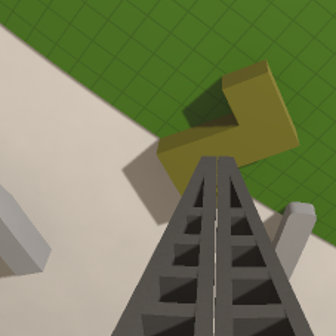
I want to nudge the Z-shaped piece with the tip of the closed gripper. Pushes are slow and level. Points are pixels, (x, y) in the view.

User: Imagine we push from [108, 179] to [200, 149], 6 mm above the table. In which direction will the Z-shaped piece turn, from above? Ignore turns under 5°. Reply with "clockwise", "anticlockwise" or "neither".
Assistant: neither
